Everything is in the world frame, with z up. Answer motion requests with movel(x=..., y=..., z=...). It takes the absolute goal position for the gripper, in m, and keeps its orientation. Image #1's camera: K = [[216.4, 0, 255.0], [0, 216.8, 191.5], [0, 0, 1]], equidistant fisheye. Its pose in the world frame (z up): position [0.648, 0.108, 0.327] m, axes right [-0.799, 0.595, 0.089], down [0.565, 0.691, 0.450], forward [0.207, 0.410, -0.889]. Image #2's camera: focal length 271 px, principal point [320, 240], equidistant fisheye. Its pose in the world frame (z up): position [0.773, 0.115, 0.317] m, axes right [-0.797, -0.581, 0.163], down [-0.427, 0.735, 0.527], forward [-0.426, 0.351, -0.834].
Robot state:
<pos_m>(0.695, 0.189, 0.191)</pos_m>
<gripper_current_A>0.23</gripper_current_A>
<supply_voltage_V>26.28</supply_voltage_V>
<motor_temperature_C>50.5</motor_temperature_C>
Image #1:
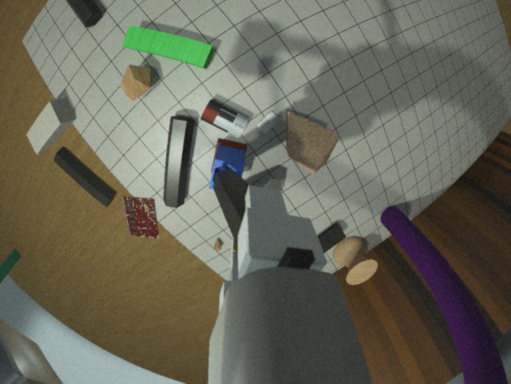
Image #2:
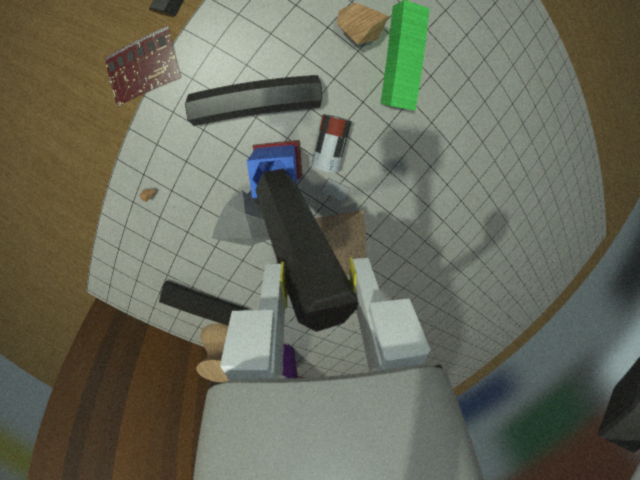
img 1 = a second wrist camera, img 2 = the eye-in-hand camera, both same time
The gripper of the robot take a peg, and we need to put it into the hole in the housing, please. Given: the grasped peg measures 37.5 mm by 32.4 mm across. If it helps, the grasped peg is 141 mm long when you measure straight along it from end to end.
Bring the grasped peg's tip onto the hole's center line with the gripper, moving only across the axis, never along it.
movel(x=0.699, y=0.191, z=0.191)

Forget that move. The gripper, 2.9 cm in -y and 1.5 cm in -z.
movel(x=0.695, y=0.160, z=0.176)
